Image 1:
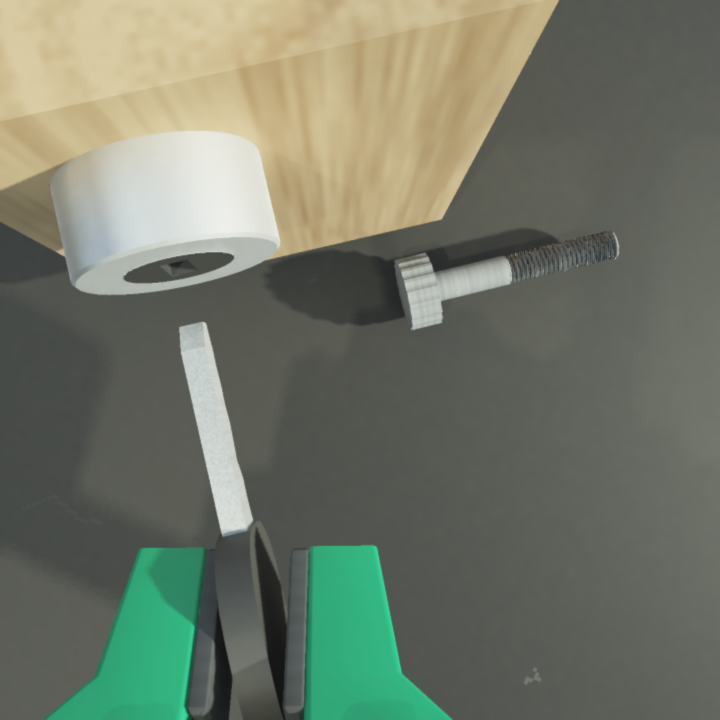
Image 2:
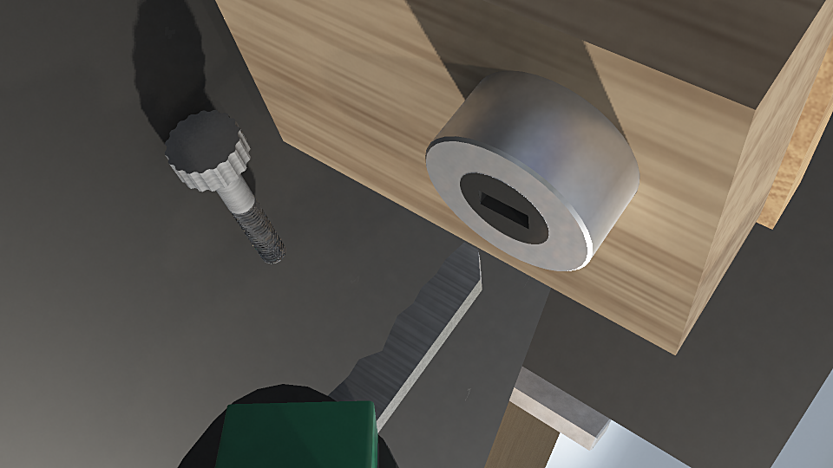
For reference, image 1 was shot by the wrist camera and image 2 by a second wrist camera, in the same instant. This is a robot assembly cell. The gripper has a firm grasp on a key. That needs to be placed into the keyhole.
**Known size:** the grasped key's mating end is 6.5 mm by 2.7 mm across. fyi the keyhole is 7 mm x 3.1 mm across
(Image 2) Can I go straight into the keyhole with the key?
Yes. It's lined up and straight, so guide it straight in.
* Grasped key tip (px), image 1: (192, 325)
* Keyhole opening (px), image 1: (179, 267)
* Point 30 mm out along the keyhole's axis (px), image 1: (239, 529)
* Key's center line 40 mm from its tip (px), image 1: (272, 679)
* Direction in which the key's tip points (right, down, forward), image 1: [-0.23, -0.97, 0.05]
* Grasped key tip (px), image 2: (472, 251)
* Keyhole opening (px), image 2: (503, 209)
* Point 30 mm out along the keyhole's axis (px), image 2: (349, 415)
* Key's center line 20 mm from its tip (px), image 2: (368, 390)
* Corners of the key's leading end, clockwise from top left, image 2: (464, 242), (478, 249), (480, 260), (466, 253)
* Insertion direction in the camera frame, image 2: [0.58, -0.74, 0.33]
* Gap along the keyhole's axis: 7 mm
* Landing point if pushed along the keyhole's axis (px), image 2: (503, 209)
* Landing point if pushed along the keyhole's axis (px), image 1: (179, 267)
